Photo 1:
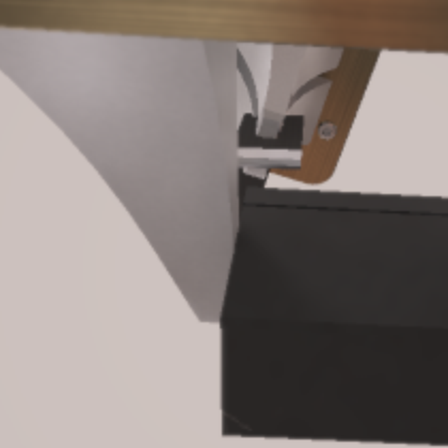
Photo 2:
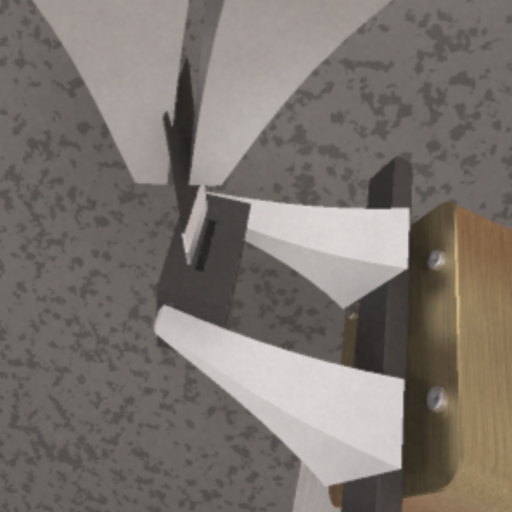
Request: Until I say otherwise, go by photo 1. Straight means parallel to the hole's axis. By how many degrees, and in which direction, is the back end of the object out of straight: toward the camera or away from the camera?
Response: 7°, away from the camera
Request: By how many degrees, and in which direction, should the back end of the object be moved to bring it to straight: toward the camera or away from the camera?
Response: 7°, toward the camera
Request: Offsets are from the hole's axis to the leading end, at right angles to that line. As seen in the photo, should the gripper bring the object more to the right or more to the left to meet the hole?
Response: It should bring it more to the right.
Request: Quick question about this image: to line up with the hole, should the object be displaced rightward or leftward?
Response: It should be displaced rightward.
